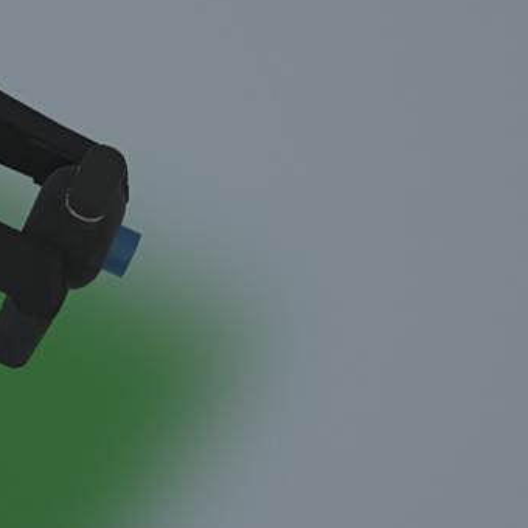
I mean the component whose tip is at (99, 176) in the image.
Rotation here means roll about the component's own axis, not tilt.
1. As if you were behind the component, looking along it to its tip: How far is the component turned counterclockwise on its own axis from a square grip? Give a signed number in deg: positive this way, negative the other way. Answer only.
-11

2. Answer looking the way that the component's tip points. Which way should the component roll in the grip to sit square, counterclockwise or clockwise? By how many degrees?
11 degrees counterclockwise

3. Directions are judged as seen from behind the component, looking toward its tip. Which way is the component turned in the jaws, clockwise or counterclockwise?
Clockwise
